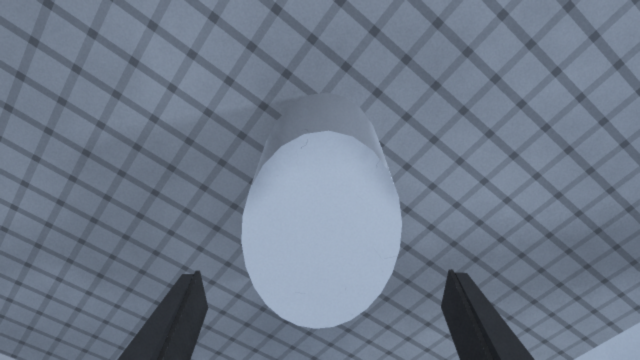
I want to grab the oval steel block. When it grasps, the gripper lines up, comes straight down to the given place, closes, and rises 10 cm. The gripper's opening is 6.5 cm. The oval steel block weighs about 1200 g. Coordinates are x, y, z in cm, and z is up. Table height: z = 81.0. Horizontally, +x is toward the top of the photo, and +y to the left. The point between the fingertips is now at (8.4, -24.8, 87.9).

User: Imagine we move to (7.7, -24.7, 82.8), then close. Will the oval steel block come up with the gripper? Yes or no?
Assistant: Yes
